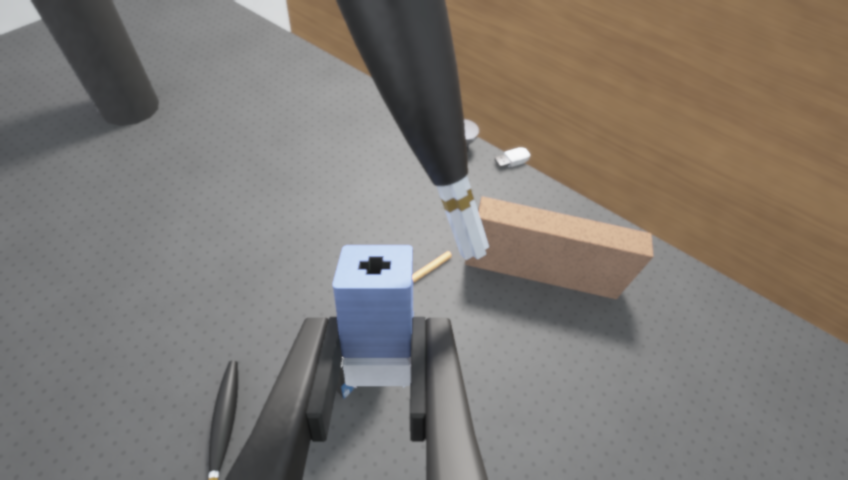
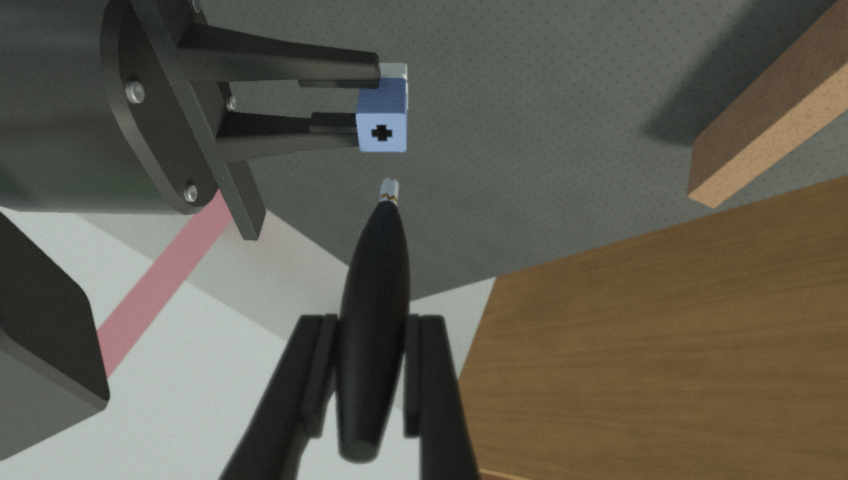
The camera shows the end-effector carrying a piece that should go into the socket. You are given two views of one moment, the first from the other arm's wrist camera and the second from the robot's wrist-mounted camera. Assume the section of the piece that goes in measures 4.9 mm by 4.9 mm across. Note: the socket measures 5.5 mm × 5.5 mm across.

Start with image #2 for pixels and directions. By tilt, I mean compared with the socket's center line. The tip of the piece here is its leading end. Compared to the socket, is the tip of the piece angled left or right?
Right.
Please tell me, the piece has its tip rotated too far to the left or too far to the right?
Too far to the right.
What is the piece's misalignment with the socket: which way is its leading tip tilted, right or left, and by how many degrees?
Right, 2.0 degrees
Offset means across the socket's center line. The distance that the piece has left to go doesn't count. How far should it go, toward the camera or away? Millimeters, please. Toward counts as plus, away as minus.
+17.6 mm
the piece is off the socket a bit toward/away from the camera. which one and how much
away, 17.6 mm
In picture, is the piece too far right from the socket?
Yes
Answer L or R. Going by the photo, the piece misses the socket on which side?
R
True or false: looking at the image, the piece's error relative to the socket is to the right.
True
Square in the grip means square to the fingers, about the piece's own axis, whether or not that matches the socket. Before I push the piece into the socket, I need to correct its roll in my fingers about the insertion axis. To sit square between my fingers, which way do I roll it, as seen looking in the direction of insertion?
Clockwise
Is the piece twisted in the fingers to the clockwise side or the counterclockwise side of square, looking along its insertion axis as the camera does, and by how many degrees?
the counterclockwise side, 25.1 degrees
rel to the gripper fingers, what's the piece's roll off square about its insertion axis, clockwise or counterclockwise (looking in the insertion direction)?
counterclockwise
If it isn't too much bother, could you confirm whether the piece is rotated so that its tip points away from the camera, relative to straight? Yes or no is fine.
Yes
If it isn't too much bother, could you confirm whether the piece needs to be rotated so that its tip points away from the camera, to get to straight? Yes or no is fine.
No
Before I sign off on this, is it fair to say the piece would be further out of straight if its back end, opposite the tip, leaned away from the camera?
No
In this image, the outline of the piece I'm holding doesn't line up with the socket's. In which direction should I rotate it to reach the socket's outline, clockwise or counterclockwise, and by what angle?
Clockwise, 25.1°.
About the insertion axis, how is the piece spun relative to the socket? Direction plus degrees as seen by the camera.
CCW 25.1°
